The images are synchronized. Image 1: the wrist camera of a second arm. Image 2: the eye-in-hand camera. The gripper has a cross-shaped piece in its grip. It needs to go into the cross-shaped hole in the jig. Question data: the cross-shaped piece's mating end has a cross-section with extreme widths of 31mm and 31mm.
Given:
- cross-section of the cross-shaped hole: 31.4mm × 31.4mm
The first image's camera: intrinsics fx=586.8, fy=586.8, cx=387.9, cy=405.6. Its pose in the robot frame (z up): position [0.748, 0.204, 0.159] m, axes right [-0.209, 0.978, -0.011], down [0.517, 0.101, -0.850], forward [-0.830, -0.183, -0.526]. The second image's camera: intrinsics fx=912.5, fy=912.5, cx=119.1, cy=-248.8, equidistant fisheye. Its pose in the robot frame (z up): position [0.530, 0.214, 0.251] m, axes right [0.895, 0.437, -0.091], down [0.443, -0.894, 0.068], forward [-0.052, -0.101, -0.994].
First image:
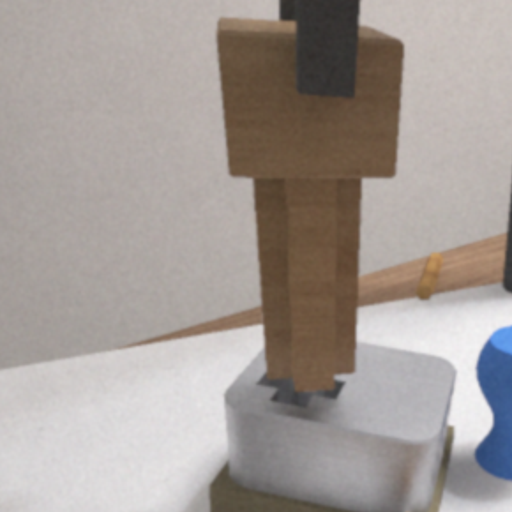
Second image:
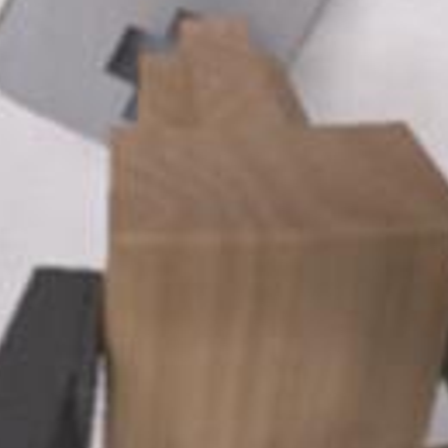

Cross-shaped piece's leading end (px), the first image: (309, 368)
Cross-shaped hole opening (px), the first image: (301, 383)
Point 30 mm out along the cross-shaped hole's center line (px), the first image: (302, 310)
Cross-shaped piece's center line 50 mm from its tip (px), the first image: (307, 233)
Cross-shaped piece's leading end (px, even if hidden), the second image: (207, 81)
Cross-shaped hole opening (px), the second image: (175, 75)
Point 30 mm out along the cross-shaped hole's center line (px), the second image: (176, 121)
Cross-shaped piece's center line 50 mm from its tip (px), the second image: (233, 183)
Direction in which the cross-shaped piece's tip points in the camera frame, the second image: [0.00, -0.01, 1.00]
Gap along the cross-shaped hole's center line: 10.4 mm
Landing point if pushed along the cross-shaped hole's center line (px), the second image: (205, 67)
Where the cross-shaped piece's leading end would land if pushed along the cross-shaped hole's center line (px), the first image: (309, 392)
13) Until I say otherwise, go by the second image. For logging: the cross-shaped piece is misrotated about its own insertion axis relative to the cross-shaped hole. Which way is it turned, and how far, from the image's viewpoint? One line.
counterclockwise 25 degrees
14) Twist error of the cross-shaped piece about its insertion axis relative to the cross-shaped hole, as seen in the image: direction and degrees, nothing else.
counterclockwise 25°
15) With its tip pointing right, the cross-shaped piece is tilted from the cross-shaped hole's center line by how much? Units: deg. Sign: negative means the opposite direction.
-2
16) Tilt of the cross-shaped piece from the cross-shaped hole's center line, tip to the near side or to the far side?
Near side
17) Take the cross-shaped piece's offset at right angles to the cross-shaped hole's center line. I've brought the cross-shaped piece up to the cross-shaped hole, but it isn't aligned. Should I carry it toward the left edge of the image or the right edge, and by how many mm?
The left edge, 7.3 mm
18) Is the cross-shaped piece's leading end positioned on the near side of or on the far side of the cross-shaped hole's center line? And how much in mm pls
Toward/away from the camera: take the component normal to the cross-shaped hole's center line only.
Near side, 1.3 mm
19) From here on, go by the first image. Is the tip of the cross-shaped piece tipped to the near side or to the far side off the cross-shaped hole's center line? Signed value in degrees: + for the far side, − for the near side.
3
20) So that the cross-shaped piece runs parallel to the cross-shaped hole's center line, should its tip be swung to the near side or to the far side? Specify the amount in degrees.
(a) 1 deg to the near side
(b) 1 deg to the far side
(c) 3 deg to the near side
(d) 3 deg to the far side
c
